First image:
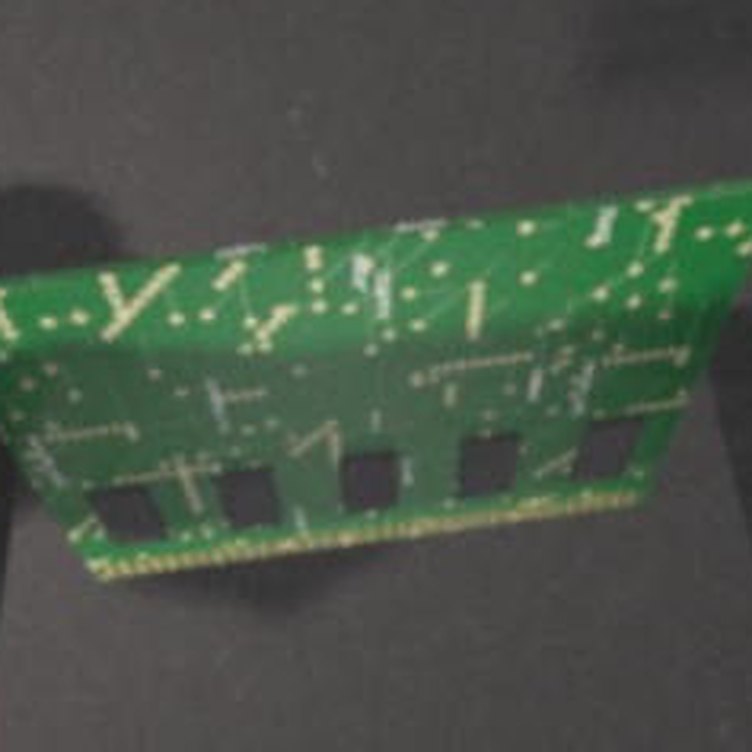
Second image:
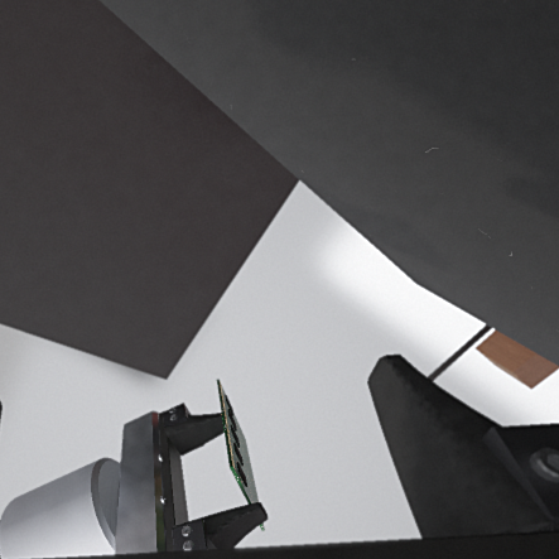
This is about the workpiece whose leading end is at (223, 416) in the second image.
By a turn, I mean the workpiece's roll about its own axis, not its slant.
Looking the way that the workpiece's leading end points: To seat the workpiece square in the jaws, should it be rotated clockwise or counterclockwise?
Clockwise
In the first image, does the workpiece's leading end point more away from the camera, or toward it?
Away
